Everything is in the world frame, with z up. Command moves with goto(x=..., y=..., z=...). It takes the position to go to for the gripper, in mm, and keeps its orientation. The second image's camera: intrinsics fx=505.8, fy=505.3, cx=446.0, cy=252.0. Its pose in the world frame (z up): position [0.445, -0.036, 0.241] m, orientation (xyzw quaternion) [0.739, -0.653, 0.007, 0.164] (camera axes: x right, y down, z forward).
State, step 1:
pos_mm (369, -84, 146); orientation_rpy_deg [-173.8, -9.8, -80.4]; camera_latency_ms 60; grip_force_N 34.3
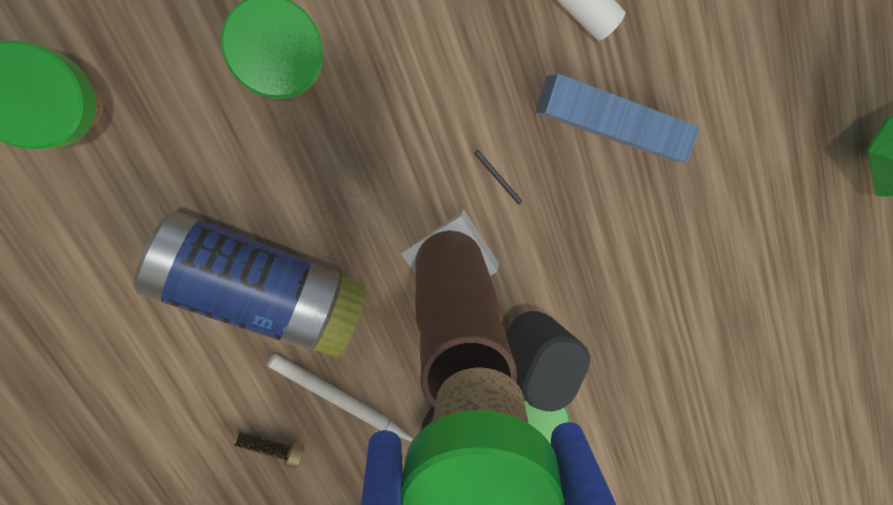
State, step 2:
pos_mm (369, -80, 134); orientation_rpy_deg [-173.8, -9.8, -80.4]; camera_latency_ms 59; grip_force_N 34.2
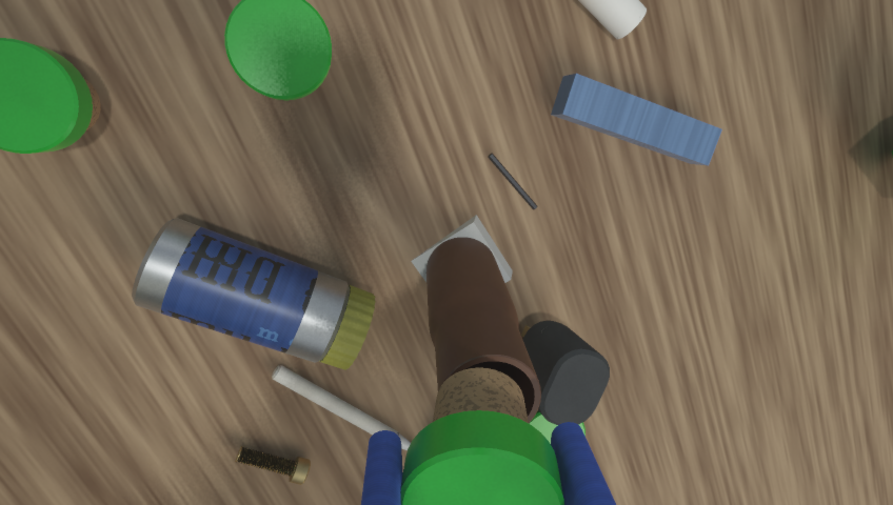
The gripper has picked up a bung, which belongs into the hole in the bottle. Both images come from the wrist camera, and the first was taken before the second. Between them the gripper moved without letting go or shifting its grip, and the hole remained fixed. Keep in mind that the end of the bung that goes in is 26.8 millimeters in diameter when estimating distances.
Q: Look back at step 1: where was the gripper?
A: (369, -84, 146)
